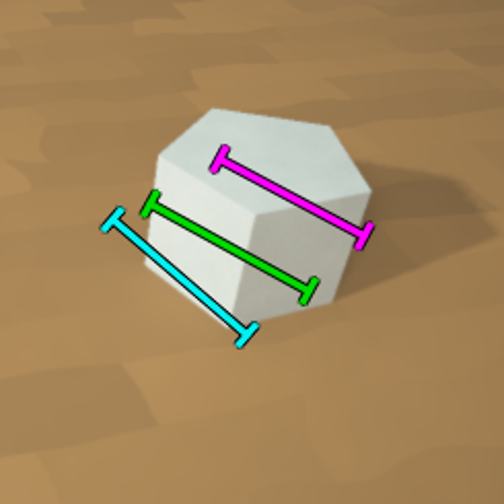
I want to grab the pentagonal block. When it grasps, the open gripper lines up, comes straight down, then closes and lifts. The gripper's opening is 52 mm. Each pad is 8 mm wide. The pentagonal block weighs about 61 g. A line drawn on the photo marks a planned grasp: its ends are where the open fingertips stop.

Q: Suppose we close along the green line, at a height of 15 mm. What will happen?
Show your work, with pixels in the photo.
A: Open fingertips: (150, 203) and (308, 291)
Way in: clear.
The fingers overlap it by 22 mm from their tips.
Width at the pads: 41 mm
Once gripped, the pads press on it about 20° from head-on.
Weight: about 61 g
Center of mass: (250, 213), 12 mm horizontally from the middle of where it's gripped
The pads can hold that.
Answer: It's held firmly, and lifts cleanly.
